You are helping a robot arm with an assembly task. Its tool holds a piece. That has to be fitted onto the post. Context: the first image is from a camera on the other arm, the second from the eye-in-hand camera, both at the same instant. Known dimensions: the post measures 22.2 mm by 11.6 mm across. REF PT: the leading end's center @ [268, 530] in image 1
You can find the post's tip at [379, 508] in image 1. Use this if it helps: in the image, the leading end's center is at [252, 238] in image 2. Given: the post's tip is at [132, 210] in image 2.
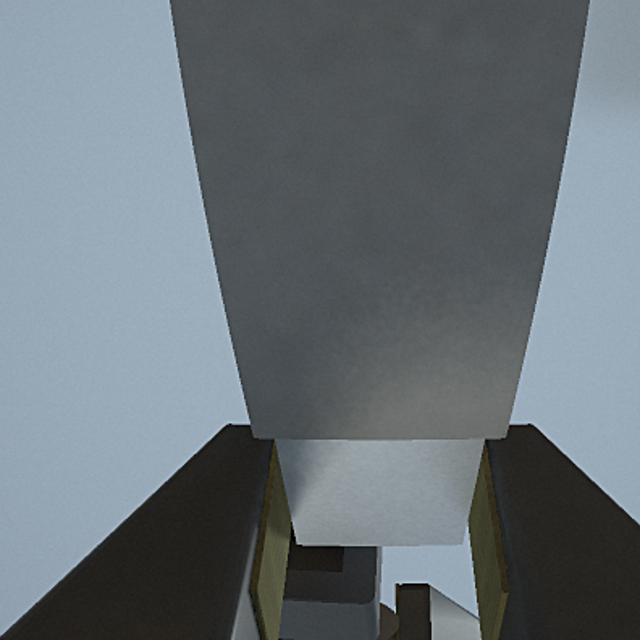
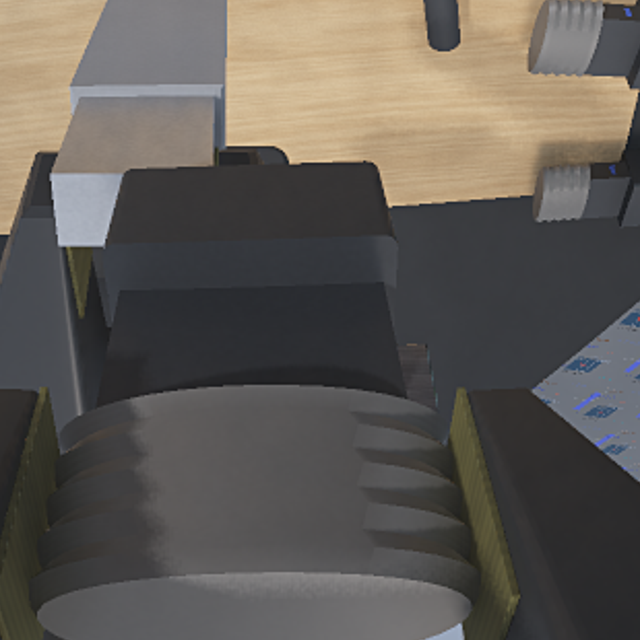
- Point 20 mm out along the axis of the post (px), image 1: [379, 566]
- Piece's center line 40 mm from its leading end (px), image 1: [299, 622]
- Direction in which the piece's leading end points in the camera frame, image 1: [-0.03, -0.76, -0.65]
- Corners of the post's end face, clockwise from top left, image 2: [50, 174], [211, 172], [213, 245], [58, 246]
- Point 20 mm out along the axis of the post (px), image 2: [118, 291]
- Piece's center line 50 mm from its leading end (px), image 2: [253, 535]
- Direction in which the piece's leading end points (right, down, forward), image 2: [-0.01, -0.47, 0.88]
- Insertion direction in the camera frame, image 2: [-0.04, -0.45, 0.89]
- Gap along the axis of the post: 8.0 mm
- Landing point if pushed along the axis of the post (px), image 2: [251, 208]
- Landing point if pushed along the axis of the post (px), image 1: [261, 505]

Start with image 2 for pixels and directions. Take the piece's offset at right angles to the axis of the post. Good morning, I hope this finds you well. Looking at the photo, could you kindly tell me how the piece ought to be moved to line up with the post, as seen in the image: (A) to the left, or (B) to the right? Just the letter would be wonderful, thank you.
A

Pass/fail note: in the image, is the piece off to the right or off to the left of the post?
Off to the right

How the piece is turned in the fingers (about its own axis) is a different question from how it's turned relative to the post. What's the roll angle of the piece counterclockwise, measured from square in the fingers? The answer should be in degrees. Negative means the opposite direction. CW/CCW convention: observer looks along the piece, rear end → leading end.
2

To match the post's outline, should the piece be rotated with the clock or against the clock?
with

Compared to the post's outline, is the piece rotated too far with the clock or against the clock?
against

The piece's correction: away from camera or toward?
Away from the camera.

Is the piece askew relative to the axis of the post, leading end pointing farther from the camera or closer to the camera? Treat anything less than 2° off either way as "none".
none

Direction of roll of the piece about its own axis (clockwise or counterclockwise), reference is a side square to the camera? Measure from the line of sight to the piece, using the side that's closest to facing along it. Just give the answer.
Counterclockwise

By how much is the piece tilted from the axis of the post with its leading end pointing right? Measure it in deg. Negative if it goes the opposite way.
1

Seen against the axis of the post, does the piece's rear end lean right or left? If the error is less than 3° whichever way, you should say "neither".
neither
